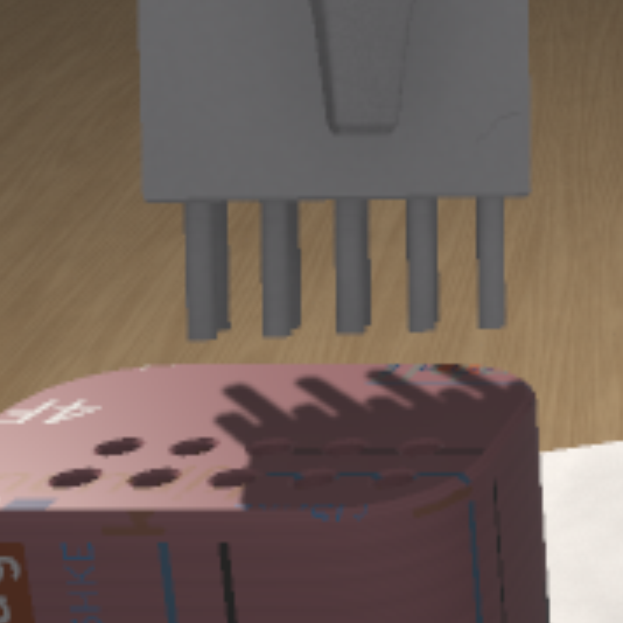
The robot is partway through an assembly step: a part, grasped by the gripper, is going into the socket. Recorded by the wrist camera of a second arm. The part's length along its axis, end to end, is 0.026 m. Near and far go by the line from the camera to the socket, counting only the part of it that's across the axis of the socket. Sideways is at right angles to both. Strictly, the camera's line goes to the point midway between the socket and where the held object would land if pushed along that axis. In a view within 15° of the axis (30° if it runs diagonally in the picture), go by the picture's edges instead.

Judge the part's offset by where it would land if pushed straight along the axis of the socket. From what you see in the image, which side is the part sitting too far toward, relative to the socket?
The right

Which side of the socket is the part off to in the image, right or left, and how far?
Right, 7 mm

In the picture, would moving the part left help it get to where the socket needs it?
Yes

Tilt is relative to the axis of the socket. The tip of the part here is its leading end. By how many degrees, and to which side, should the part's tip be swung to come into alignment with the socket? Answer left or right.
4 degrees, right

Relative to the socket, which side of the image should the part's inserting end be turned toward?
Right

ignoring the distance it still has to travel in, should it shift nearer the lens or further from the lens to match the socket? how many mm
nearer the lens, 16 mm

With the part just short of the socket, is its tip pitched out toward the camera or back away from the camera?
Out toward the camera
